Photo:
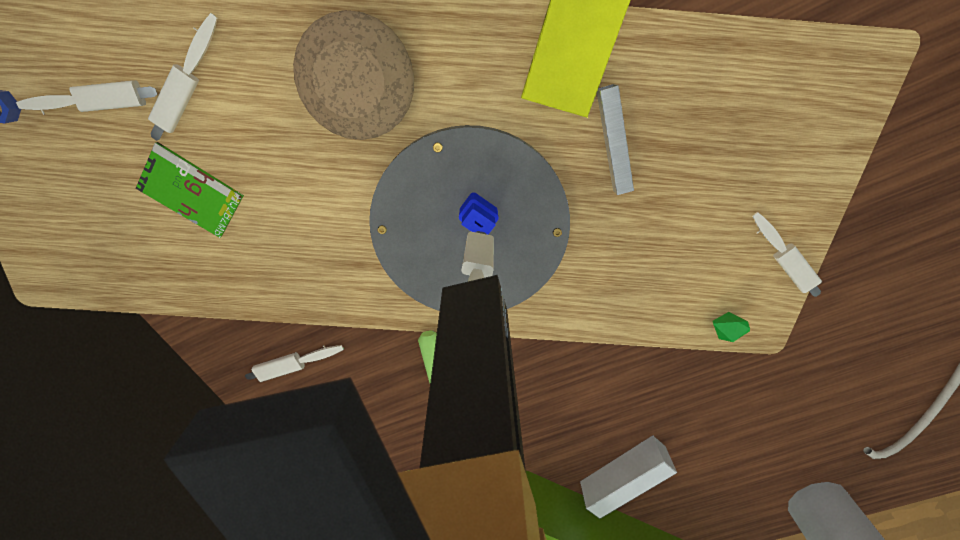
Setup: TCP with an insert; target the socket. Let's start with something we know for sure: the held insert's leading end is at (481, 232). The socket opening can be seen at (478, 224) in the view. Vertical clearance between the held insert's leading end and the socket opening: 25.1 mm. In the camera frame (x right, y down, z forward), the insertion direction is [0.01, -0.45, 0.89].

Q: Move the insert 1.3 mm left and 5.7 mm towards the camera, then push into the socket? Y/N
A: No. That move goes the wrong way. Swing the insert's back end 2° right, pivoting on its tip. Twist it 25° clockwise, as seen from its back end. Shift the insert 1.3 mm left and 5.7 mm away from the camera. Then guide it straight in.

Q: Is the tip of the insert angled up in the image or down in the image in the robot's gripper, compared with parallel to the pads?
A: down
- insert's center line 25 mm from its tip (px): (479, 251)
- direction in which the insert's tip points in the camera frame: [0.04, -0.43, 0.90]
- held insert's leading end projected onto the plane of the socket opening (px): (480, 214)
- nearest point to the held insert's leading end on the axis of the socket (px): (478, 242)
